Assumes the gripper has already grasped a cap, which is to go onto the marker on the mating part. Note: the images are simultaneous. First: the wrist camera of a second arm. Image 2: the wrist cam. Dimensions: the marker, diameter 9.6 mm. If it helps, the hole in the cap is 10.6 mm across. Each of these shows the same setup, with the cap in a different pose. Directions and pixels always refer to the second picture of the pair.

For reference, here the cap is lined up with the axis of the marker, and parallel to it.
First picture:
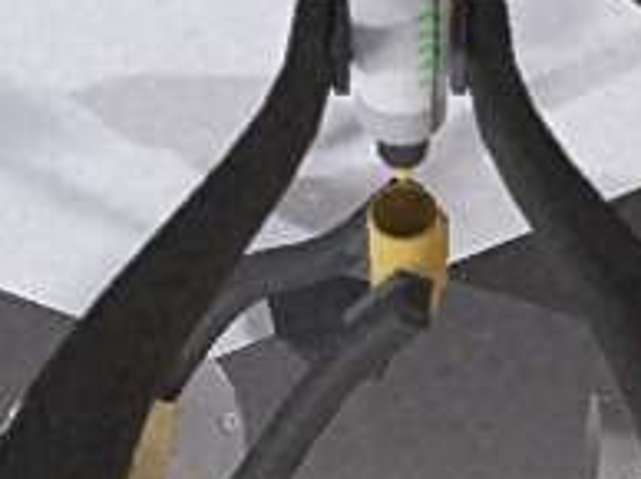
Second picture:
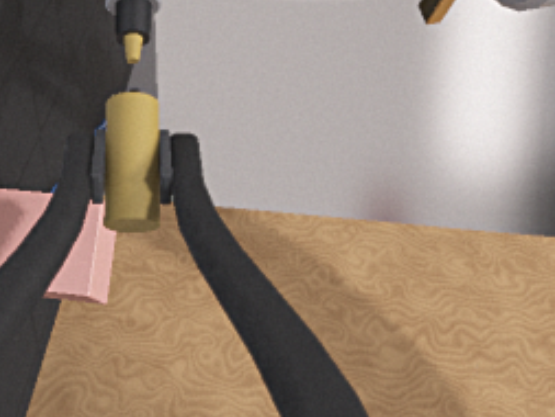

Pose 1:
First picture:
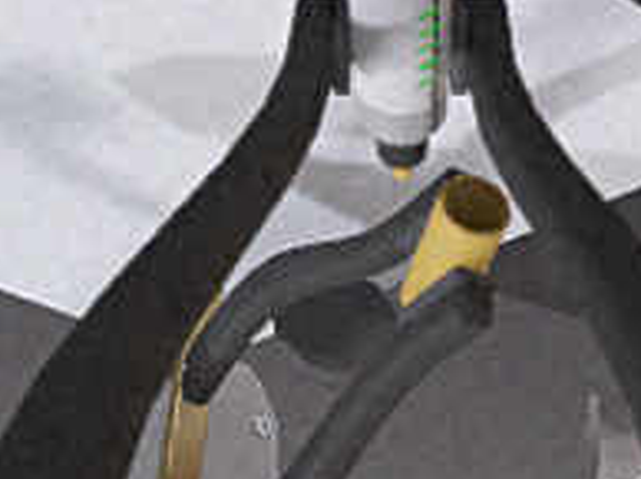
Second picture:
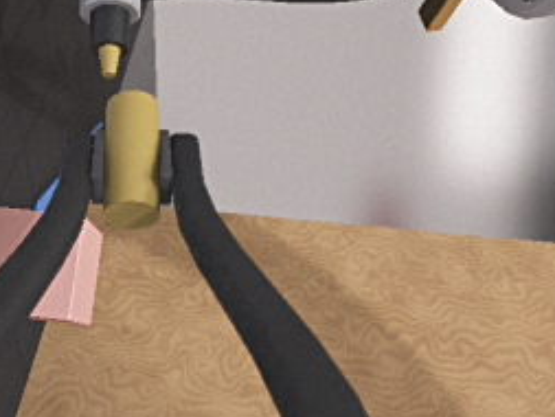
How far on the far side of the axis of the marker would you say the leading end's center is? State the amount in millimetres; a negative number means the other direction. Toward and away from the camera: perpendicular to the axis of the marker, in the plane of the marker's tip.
+11.8
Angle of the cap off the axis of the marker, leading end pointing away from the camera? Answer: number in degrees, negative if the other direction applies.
+13
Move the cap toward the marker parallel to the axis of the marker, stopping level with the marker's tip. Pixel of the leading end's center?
(132, 97)

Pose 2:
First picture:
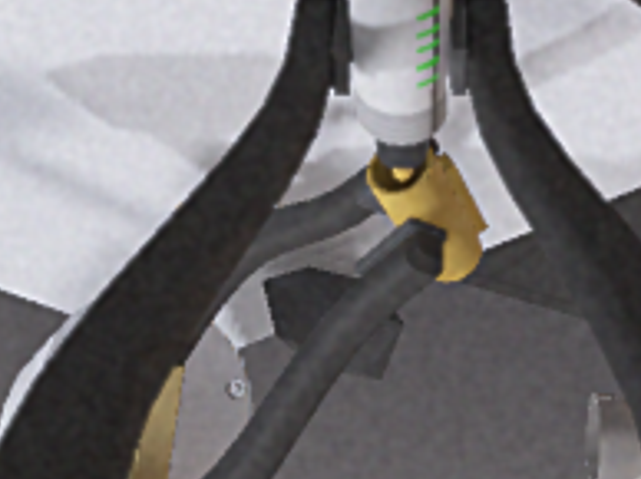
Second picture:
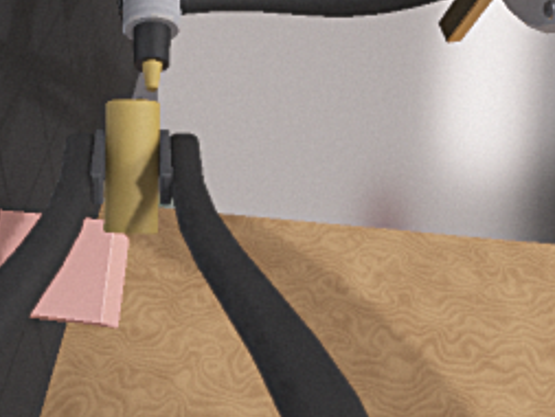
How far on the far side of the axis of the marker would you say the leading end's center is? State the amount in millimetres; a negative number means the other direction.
-0.5
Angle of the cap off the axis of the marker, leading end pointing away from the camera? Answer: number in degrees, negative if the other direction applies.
-19
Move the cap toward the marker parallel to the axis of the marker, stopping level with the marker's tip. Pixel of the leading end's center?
(133, 88)

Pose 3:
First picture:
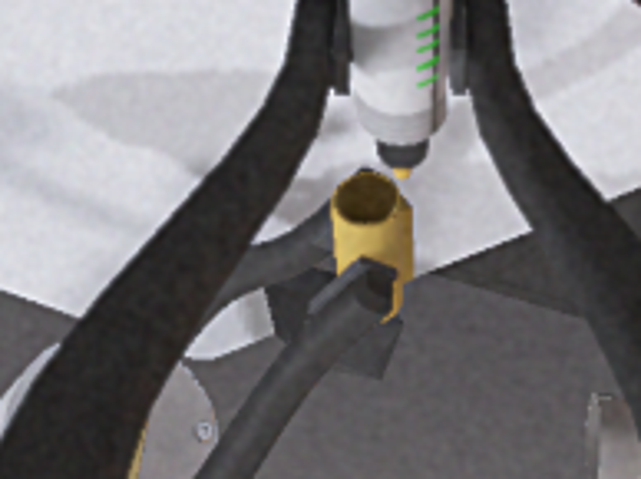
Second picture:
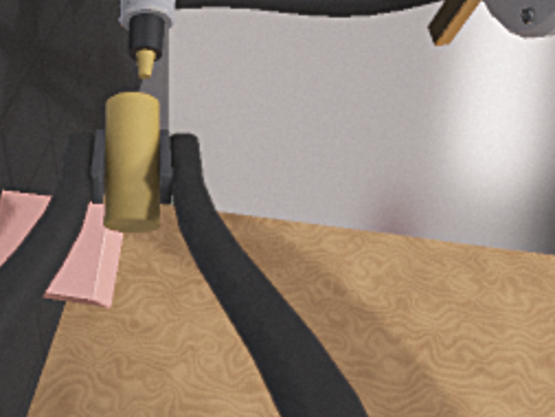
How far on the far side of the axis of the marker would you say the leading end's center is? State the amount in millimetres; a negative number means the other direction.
-6.4
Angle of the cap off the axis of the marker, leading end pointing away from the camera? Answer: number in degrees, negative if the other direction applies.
0
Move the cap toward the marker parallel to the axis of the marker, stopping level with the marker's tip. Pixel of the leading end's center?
(134, 63)
